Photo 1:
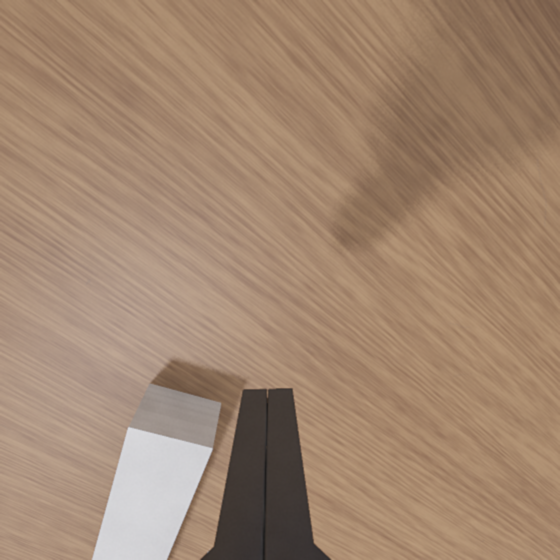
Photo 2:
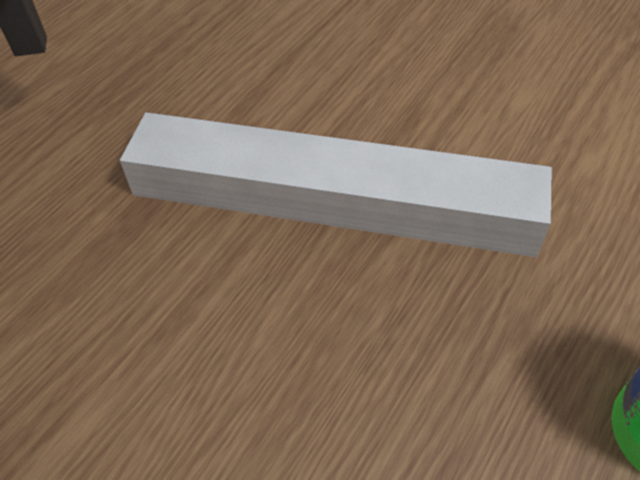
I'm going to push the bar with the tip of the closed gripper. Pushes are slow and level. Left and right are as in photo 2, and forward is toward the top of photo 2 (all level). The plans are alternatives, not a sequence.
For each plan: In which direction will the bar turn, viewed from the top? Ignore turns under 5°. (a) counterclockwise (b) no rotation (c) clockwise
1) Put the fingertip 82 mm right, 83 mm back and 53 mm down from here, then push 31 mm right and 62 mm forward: c
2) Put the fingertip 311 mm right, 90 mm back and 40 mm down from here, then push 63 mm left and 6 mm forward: b
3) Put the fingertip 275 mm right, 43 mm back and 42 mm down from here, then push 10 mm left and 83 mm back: c
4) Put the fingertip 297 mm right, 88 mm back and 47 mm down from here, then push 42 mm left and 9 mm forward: b
